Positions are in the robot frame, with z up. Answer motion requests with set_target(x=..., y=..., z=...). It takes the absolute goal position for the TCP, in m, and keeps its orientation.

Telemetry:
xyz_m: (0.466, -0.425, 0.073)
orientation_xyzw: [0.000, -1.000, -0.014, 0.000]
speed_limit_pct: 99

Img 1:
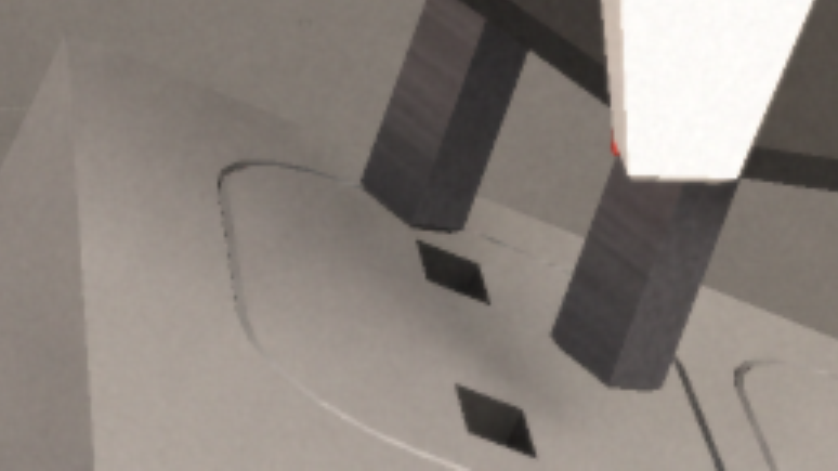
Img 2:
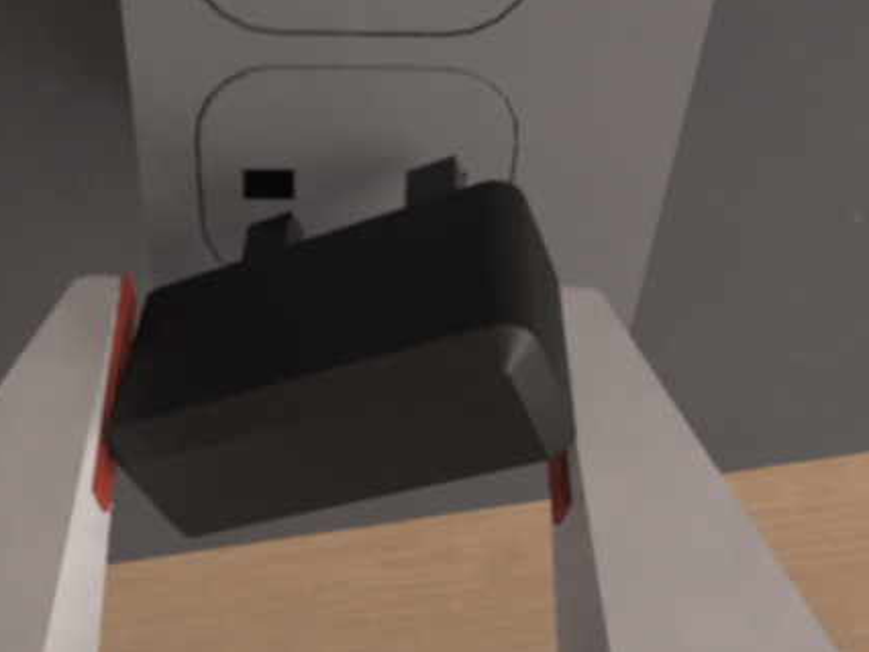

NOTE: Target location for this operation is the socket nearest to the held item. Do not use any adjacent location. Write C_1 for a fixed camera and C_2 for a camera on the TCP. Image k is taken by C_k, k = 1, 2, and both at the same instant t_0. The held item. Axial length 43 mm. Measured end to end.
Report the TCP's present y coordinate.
-0.425
